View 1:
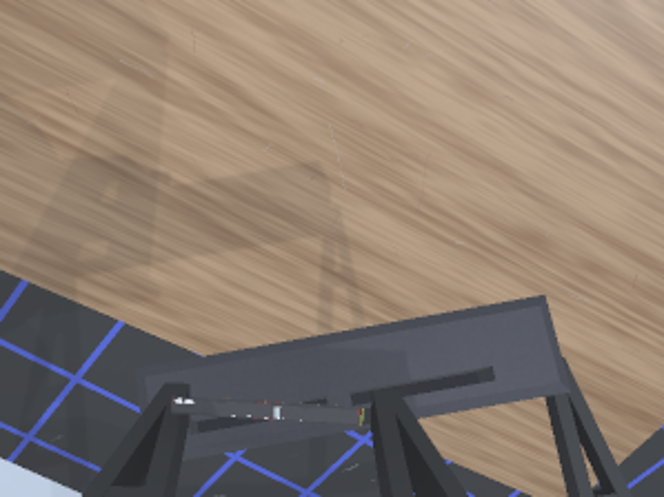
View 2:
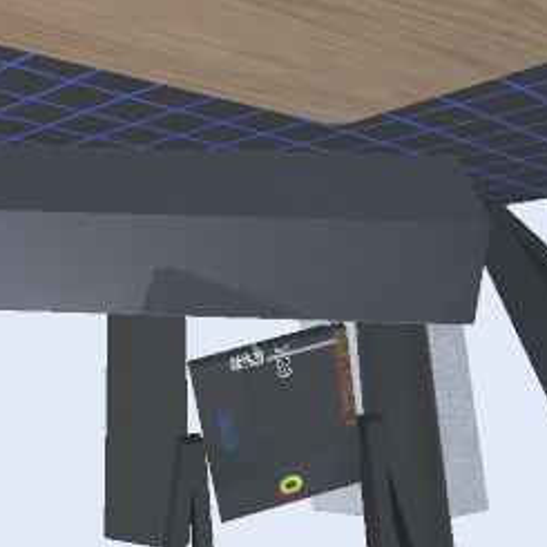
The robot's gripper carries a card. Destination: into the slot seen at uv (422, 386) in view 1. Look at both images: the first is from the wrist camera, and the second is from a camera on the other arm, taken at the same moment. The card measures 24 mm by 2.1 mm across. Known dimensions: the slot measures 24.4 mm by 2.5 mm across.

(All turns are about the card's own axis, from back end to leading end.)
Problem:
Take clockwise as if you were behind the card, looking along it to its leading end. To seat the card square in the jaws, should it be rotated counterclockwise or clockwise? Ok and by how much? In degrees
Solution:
2° counterclockwise
